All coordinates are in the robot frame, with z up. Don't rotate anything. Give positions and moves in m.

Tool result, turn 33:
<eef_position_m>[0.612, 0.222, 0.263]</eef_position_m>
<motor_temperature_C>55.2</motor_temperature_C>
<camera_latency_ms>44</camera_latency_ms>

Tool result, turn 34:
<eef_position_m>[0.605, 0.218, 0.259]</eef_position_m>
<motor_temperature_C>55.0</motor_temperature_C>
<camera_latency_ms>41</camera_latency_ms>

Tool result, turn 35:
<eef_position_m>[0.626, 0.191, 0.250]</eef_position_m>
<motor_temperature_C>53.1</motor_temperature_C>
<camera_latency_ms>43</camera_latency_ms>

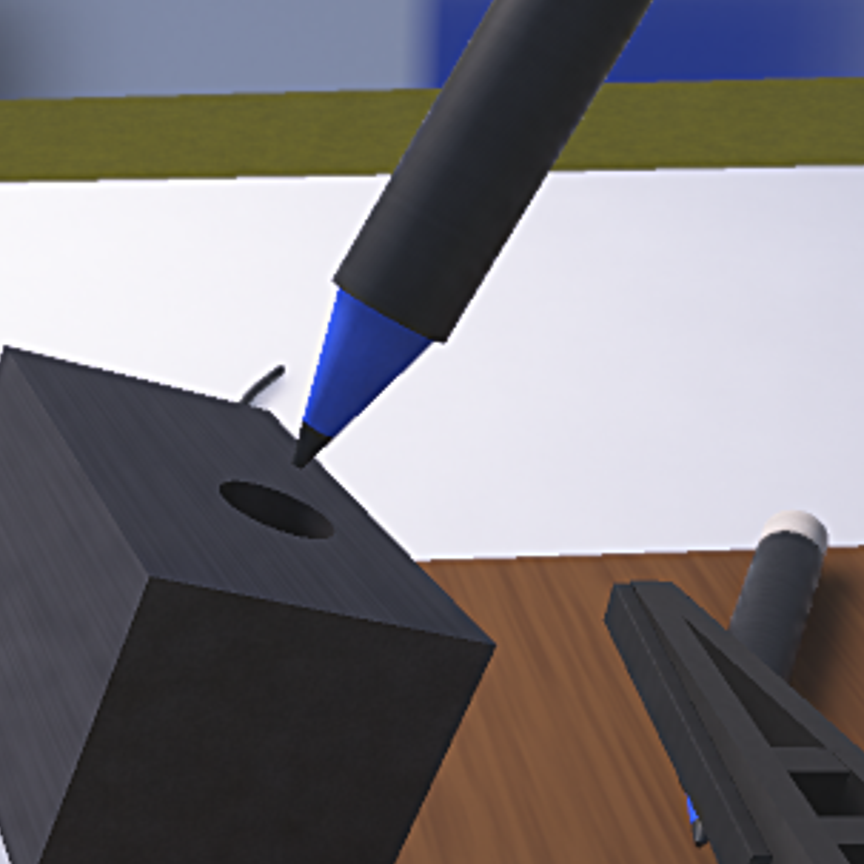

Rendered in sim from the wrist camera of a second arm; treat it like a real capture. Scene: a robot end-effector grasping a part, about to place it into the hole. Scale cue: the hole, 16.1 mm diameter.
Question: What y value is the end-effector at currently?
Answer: 0.191
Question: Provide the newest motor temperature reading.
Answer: 53.1 C
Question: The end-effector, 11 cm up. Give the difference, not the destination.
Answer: [0.000, 0.000, 0.110]
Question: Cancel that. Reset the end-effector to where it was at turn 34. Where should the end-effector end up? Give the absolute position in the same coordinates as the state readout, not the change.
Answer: [0.605, 0.218, 0.259]
